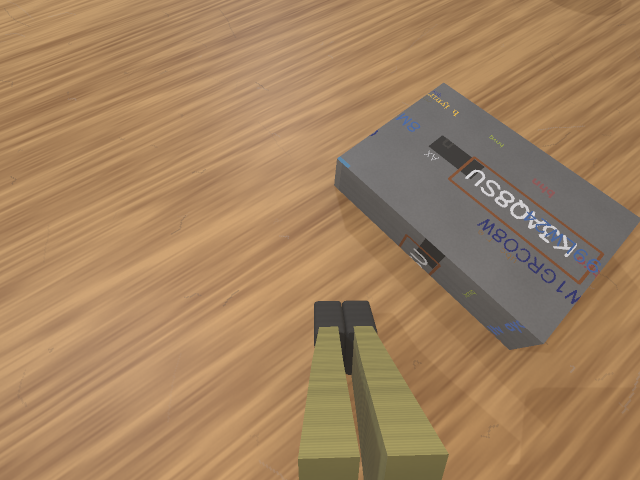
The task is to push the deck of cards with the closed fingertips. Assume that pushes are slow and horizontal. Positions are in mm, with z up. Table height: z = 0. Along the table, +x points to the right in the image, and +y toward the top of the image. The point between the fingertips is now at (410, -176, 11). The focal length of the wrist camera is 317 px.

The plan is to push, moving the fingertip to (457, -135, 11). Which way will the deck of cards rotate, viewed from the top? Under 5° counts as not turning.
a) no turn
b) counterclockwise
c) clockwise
a
